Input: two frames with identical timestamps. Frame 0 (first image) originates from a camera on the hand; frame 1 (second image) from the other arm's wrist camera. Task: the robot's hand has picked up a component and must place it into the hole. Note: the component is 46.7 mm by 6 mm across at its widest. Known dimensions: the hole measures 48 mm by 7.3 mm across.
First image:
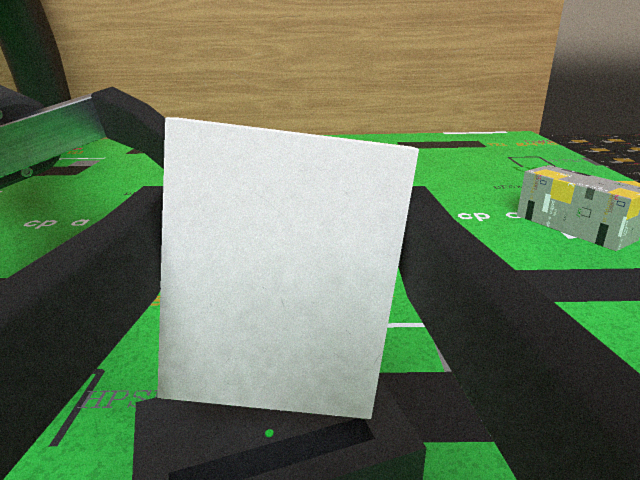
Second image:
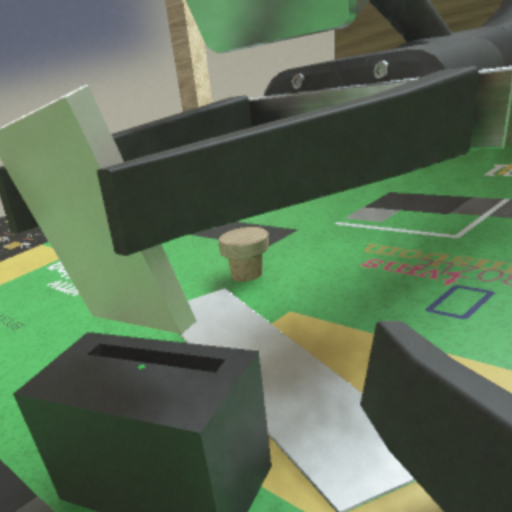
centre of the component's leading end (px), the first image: (266, 400)
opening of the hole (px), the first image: (275, 455)
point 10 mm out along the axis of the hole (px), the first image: (272, 424)
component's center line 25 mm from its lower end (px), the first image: (277, 298)
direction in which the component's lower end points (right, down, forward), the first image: [-0.12, 0.96, 0.26]
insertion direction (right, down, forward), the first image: [0.02, 0.90, 0.43]
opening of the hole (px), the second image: (152, 356)
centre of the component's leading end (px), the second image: (139, 318)
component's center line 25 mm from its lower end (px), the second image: (98, 242)
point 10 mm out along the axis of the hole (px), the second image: (145, 329)
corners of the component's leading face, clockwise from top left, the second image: (92, 316), (106, 306), (197, 321), (181, 334)
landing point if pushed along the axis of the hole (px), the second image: (149, 361)
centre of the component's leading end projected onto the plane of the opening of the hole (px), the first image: (271, 447)

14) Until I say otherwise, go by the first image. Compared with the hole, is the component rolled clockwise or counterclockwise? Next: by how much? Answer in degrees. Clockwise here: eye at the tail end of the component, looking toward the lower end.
19 degrees clockwise

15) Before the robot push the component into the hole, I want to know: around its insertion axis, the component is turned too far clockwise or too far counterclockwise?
Too far clockwise

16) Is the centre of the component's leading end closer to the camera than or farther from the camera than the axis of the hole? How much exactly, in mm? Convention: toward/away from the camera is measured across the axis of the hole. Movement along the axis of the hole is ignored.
2.3 mm farther

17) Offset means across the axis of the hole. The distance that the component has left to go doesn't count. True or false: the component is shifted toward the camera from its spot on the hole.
False

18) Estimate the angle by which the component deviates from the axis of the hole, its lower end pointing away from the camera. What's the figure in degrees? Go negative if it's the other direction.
-8

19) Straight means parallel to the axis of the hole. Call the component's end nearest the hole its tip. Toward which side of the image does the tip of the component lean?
Left

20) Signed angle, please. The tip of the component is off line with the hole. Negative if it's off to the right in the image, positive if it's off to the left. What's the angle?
10°

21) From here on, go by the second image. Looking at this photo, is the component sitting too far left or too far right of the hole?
It's sitting too far left.
